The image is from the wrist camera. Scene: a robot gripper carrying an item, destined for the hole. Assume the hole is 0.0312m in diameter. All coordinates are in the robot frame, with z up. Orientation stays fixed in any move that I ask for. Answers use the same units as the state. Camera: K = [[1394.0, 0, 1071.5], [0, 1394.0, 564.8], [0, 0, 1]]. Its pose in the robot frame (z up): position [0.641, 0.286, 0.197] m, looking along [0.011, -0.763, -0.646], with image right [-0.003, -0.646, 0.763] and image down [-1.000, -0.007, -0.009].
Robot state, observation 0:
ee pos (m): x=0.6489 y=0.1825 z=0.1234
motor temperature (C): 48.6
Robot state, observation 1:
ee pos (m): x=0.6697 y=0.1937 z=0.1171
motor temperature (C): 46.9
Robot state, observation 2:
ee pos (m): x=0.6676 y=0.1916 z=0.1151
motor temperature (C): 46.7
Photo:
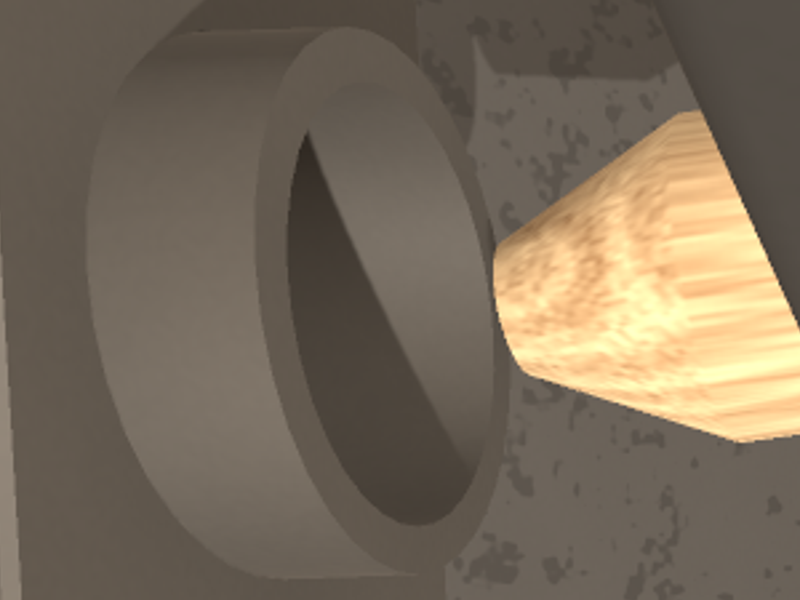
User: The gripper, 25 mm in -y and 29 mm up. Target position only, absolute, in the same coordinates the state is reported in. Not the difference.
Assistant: x=0.6676 y=0.1666 z=0.1441
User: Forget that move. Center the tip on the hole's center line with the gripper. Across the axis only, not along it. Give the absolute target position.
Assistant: x=0.6646 y=0.2030 z=0.1251
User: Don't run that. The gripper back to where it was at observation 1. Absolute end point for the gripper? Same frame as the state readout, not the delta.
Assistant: x=0.6697 y=0.1937 z=0.1171
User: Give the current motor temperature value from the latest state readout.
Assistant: 46.7 C
